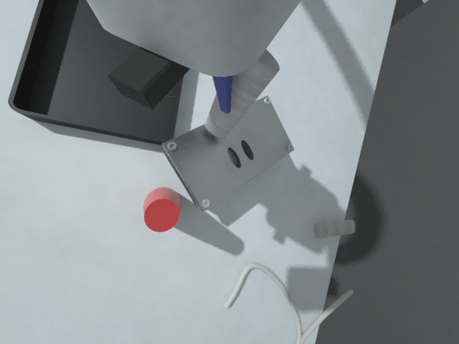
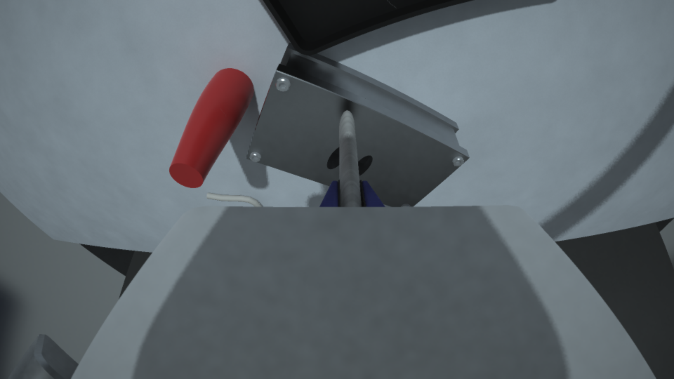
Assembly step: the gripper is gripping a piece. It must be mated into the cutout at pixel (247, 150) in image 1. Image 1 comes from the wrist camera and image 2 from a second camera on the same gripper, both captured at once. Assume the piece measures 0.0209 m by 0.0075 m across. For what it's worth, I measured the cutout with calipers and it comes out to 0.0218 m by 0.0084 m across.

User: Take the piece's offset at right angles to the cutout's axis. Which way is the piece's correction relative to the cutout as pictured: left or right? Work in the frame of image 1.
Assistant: Right
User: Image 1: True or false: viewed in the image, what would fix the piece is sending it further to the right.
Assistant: True
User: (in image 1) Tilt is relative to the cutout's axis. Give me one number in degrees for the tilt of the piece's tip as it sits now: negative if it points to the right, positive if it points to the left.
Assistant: -4°
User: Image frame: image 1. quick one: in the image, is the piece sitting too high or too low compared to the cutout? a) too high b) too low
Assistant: a
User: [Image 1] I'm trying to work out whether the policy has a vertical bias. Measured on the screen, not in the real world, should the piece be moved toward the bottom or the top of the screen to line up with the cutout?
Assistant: Bottom
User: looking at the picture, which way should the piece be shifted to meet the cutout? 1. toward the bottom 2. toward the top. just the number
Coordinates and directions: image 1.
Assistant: 1
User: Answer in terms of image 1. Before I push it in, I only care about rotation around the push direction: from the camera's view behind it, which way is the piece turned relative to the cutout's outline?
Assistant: Counterclockwise
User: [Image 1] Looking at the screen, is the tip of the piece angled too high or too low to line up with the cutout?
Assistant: Too low
